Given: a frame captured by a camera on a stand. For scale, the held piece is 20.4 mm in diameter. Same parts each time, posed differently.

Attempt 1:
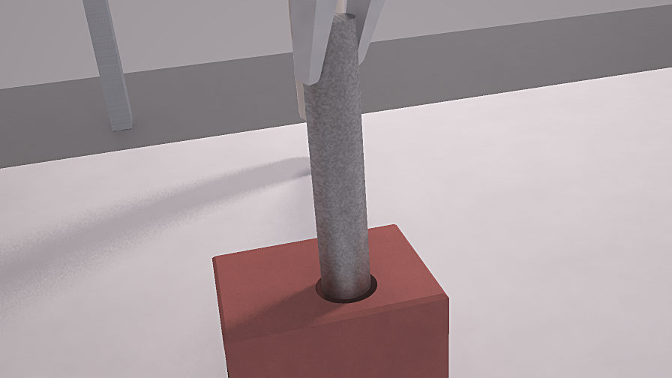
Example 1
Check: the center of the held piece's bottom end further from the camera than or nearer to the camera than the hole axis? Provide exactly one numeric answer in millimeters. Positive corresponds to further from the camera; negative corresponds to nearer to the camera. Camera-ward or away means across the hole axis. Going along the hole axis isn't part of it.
0.0

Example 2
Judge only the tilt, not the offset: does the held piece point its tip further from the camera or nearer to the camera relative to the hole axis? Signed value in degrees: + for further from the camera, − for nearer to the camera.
0
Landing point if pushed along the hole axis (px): (346, 285)

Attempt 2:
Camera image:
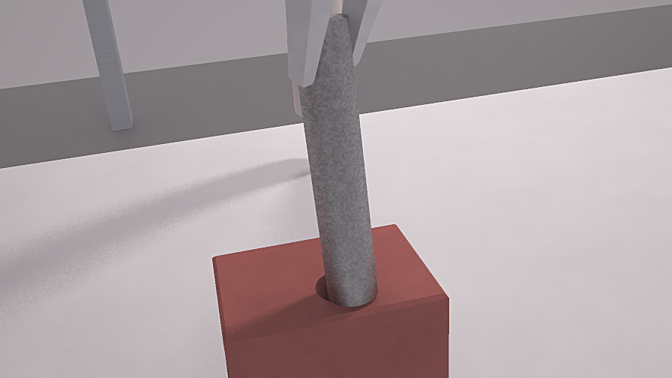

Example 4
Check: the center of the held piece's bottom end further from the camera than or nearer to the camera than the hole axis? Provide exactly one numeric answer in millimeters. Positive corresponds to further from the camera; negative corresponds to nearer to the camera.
-6.8

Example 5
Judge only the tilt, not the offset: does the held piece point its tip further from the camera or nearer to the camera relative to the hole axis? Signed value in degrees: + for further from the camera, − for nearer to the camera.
-2
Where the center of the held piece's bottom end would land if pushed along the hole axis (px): (353, 294)

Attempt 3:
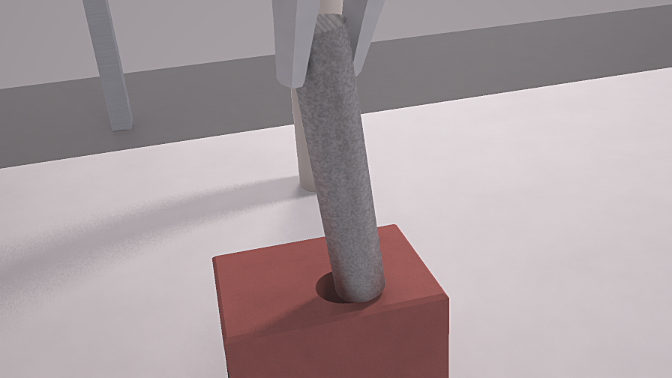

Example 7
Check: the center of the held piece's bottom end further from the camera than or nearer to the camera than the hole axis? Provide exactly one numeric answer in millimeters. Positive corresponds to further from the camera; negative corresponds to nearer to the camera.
-4.8

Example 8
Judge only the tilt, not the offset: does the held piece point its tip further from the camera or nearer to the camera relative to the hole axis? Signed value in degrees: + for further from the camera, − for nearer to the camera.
7
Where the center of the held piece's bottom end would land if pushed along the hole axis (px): (360, 290)

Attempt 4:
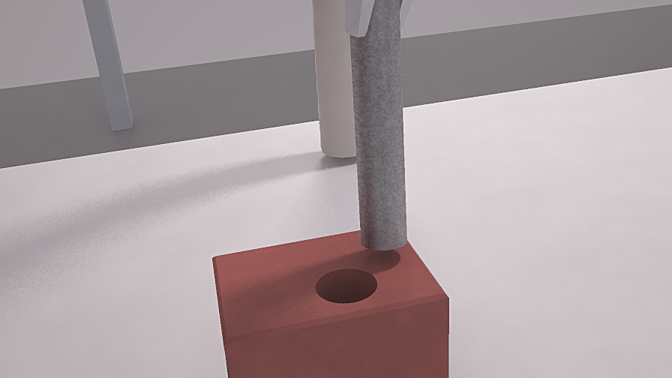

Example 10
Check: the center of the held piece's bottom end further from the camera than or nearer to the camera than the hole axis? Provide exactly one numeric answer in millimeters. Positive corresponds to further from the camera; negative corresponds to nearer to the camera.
22.4

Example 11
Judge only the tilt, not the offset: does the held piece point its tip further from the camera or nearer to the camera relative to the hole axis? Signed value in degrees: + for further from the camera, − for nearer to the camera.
-8
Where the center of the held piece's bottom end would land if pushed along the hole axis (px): (384, 255)

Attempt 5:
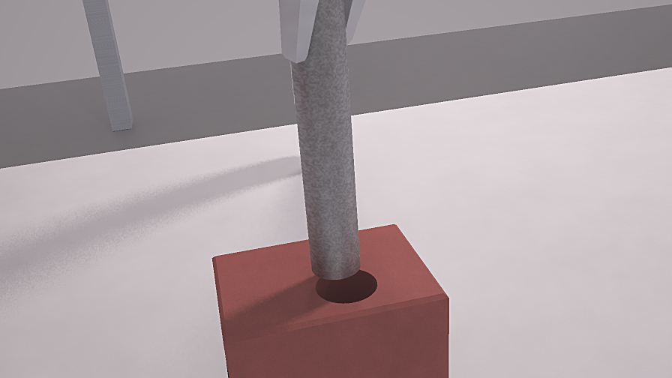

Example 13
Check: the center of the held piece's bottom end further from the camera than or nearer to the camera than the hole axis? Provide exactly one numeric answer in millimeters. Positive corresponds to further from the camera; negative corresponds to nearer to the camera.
3.9

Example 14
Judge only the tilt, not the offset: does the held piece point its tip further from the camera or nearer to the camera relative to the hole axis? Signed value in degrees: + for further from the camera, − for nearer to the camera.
0
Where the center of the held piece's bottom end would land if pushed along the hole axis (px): (337, 280)

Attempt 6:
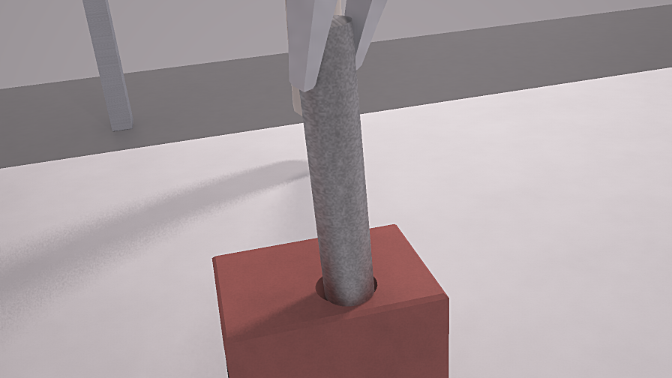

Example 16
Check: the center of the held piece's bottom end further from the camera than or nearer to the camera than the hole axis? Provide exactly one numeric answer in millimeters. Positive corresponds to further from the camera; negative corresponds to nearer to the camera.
-5.2

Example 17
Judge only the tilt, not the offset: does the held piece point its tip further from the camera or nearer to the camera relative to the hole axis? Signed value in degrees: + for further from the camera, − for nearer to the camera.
2
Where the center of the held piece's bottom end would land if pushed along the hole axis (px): (349, 292)

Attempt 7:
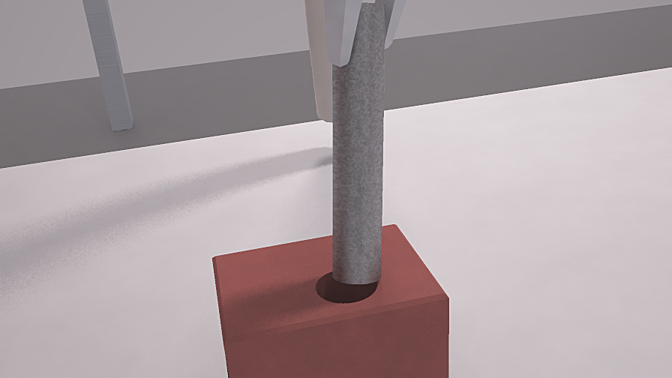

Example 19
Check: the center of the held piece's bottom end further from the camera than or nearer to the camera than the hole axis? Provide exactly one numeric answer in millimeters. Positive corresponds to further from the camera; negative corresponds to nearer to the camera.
2.4

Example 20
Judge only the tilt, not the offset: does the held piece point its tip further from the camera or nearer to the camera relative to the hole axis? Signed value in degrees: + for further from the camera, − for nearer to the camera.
-14
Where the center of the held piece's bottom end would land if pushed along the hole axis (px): (357, 281)
